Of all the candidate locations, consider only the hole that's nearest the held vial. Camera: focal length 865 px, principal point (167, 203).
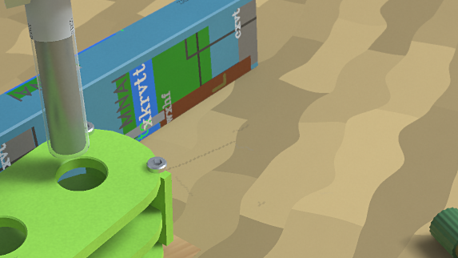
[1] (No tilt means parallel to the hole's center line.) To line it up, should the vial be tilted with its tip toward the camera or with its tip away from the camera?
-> Tilt it 10° with its tip away from the camera.

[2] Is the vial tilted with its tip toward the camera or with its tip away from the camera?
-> It's tilted 10° with its tip toward the camera.

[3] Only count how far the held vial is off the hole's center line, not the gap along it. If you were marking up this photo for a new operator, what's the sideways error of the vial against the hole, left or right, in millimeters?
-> Left, 2 mm

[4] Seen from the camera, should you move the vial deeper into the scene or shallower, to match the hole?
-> Shallower
